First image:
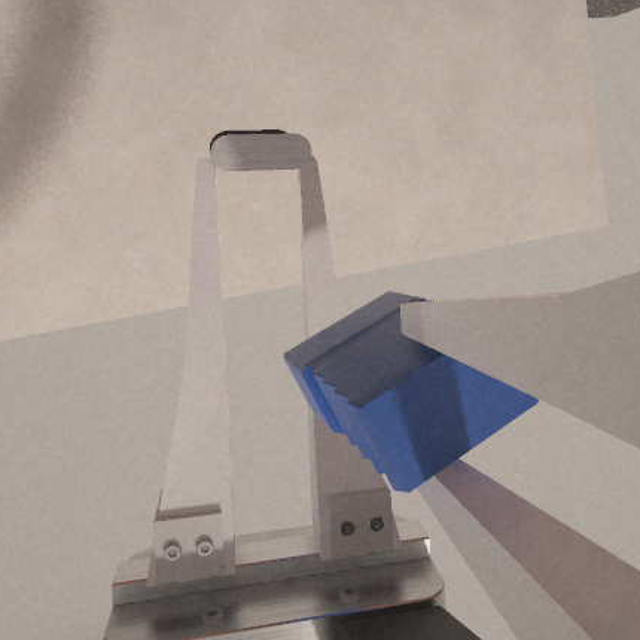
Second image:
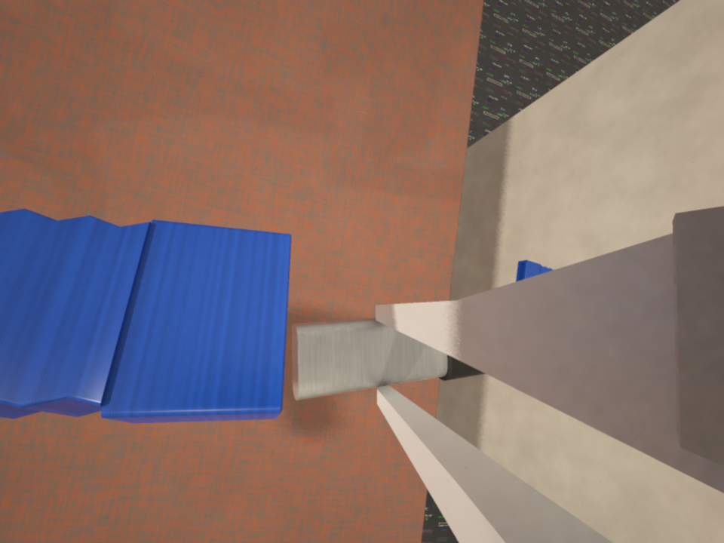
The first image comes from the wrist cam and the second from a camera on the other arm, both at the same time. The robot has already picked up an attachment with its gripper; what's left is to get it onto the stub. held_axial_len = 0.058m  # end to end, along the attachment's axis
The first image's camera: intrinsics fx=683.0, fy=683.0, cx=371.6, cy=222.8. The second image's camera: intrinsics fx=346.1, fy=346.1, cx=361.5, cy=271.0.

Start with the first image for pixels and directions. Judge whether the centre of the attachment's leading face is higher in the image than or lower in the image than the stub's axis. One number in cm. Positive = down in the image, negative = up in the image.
4.50
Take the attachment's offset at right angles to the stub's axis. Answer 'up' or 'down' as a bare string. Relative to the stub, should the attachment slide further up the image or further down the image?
up
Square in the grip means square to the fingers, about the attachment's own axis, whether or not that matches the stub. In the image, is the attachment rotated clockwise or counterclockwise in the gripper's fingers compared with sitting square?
counterclockwise
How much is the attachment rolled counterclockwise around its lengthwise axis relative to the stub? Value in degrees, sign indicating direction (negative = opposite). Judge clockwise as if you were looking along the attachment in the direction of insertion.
25
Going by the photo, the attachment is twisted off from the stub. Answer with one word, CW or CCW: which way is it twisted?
CCW
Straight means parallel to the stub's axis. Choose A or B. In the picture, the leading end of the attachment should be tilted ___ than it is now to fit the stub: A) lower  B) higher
B
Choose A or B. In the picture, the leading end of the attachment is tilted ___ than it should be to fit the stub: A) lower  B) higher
A
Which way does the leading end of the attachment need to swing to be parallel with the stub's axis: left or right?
right
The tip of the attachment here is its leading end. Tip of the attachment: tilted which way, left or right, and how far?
5° to the left
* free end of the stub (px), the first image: [261, 152]
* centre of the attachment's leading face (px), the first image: [352, 348]
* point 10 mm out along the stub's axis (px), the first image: [264, 153]
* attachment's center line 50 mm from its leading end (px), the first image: [433, 393]
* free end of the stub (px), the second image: [294, 361]
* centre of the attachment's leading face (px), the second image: [284, 325]
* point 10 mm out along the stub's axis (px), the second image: [261, 365]
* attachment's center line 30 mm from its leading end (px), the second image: [83, 317]
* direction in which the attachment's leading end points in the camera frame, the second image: [0.96, 0.08, 0.26]
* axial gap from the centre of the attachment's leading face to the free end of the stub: 1.17 cm
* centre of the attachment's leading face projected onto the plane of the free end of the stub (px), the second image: [346, 320]
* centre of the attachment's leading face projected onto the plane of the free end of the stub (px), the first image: [343, 334]
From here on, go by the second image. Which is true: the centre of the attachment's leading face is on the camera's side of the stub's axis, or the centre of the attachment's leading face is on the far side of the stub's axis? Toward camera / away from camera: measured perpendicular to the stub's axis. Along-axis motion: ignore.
camera's side
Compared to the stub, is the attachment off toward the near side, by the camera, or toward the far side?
Toward the near side, 48.3 mm.
